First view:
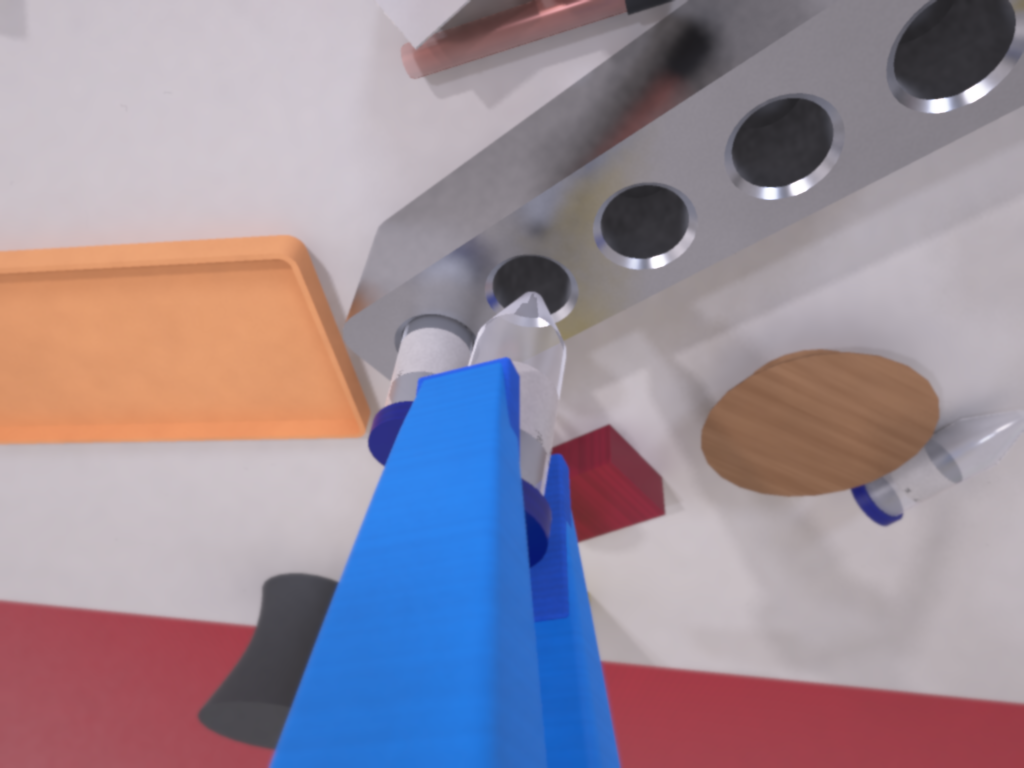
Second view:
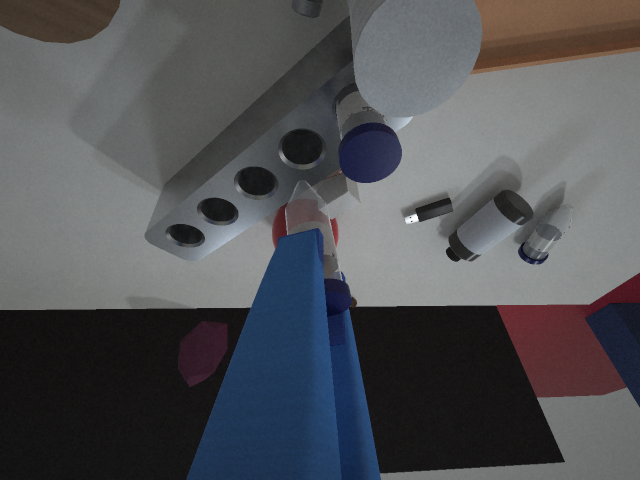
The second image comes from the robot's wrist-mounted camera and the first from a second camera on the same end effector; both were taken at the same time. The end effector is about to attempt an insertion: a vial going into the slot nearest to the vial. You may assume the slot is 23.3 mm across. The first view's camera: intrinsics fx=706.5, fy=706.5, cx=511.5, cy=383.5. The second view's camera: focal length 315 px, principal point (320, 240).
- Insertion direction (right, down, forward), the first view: [0.07, -0.73, 0.68]
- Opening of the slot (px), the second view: (302, 150)
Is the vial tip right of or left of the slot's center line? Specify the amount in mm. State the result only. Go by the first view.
0 mm
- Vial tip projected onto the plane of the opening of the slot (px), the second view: (301, 165)
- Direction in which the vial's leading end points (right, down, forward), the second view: [-0.14, -0.80, 0.58]
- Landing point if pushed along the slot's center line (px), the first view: (535, 263)
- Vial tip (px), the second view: (302, 183)
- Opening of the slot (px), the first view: (531, 292)
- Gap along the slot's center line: 16 mm
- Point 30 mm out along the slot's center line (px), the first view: (525, 365)
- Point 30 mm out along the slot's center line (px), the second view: (303, 185)
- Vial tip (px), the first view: (532, 300)
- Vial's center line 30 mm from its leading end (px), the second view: (308, 225)
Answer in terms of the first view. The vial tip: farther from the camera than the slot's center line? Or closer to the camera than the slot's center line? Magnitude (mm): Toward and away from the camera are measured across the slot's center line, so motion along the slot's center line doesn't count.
Closer, 11 mm
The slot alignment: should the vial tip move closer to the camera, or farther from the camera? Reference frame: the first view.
Farther
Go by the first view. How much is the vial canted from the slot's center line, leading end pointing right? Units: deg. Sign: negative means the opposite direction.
+5
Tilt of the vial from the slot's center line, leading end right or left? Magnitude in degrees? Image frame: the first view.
Right, 5°
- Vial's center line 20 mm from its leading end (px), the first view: (520, 349)
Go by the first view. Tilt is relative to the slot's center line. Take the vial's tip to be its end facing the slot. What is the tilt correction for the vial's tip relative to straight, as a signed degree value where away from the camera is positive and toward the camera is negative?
-3°
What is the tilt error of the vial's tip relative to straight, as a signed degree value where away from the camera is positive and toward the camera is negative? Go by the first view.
+3°
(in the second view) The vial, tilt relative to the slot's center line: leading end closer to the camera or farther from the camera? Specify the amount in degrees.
Closer, 3°
